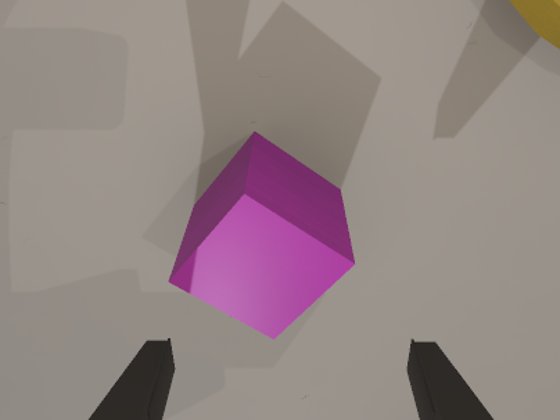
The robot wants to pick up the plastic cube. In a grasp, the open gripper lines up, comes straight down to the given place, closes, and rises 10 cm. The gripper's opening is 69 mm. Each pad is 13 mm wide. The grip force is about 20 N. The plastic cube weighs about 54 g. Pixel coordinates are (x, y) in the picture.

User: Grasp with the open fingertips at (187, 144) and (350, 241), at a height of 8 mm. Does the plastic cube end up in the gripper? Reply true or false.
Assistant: true
